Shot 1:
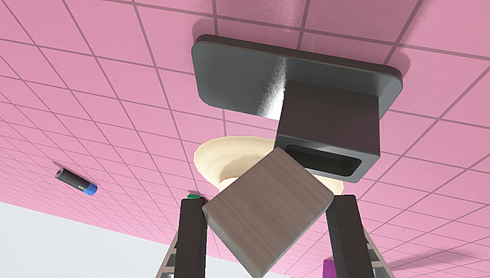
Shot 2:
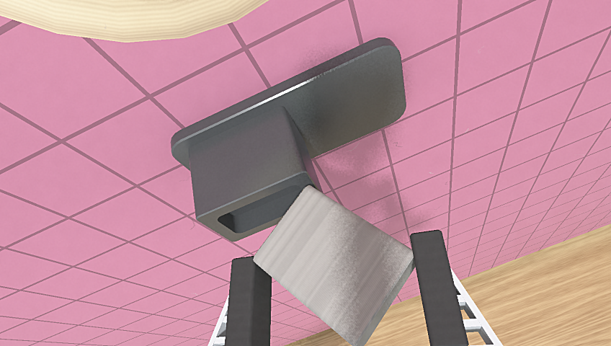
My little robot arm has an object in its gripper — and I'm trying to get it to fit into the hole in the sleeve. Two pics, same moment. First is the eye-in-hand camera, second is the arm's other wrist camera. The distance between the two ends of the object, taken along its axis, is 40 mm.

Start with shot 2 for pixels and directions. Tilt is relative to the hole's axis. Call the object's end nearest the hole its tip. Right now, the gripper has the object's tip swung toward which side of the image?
Left
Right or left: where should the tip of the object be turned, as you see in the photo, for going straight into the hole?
right
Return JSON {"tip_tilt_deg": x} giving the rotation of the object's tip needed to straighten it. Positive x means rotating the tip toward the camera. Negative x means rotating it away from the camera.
{"tip_tilt_deg": 7}
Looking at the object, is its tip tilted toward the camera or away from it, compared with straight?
away
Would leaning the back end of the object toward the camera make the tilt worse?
Yes
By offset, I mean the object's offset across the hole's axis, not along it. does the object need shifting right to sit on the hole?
no
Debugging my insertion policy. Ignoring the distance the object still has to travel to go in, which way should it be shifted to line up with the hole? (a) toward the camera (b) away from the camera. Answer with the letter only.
b
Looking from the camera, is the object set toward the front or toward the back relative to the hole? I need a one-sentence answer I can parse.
It is set toward the front.
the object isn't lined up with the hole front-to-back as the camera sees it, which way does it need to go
back, away from the camera
